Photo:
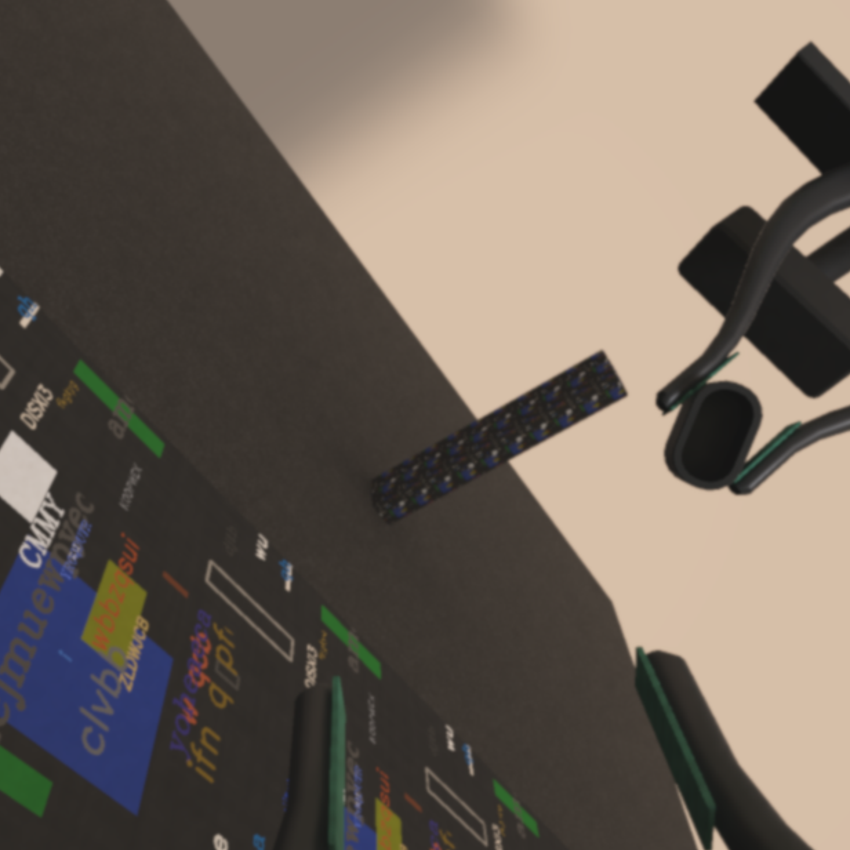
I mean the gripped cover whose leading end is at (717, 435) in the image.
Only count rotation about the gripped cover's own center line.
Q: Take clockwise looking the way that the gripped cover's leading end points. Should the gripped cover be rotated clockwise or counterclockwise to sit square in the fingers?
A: counterclockwise
